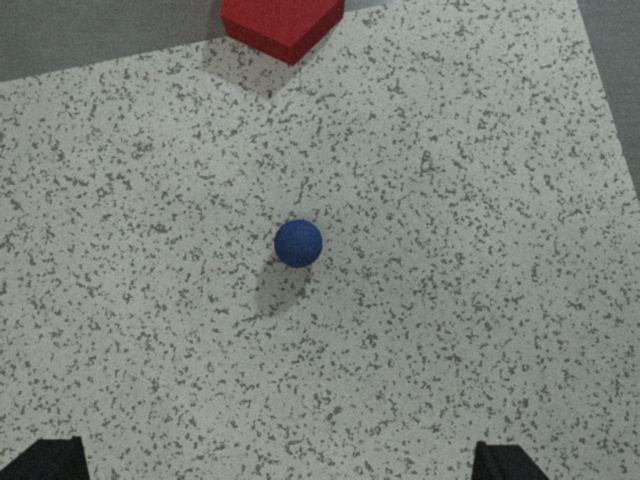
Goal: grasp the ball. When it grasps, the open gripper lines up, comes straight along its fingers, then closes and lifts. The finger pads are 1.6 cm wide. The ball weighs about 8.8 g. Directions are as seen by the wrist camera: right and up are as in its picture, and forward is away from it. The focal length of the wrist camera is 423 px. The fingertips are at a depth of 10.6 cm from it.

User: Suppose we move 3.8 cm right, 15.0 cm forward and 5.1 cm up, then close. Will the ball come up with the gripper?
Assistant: No.

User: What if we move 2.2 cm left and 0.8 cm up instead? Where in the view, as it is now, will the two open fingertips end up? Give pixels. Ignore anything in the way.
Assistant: (1, 428) and (384, 432)

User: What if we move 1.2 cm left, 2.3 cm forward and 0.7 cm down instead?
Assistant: (89, 444) and (405, 448)

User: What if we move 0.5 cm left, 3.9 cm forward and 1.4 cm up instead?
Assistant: (137, 359) and (417, 362)

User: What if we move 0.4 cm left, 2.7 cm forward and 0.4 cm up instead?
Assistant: (123, 404) and (428, 408)

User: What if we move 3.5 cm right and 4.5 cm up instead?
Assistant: (226, 281) and (611, 285)

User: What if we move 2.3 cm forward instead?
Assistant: (128, 421) and (445, 425)

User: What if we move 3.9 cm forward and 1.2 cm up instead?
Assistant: (150, 364) and (430, 367)
